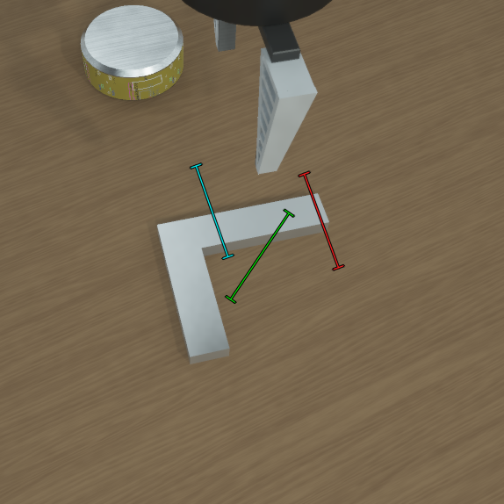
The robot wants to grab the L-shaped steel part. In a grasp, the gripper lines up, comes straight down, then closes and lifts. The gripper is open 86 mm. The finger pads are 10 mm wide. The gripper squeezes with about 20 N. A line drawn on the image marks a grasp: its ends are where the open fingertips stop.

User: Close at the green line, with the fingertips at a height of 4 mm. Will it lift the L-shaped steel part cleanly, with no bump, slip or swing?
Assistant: No.
